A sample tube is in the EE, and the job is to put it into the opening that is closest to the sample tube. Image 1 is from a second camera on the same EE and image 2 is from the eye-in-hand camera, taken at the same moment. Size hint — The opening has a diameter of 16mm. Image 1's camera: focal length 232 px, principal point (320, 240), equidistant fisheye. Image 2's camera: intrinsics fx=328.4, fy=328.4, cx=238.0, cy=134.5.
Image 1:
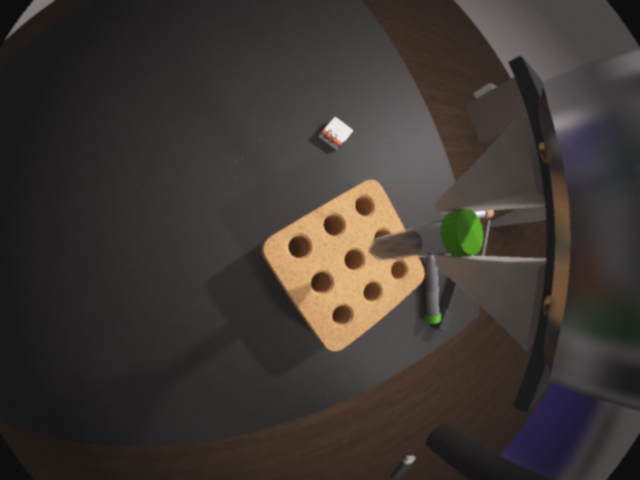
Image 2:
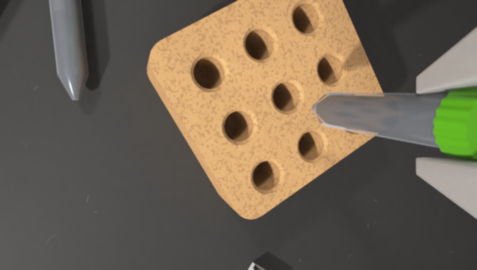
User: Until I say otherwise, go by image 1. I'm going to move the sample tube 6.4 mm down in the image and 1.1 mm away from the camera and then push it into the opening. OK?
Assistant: No. Swing the sample tube's tail end 4° down in the image, pivoting on its tip. Then make that move, and guide it straight in.
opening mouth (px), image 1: (354, 259)
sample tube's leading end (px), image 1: (370, 250)
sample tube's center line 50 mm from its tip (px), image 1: (421, 241)
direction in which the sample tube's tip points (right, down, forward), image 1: [-0.29, 0.13, 0.95]
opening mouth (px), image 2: (287, 96)
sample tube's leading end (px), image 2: (315, 108)
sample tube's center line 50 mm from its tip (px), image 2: (397, 116)
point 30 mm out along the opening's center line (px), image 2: (317, 93)
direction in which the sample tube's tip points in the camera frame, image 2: [-0.30, -0.13, 0.95]
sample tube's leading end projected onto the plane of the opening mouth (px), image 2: (289, 108)
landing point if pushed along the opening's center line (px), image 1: (353, 251)
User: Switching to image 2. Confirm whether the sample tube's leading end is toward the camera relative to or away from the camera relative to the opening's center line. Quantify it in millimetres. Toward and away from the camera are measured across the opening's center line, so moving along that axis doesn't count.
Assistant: away, 0.3 mm
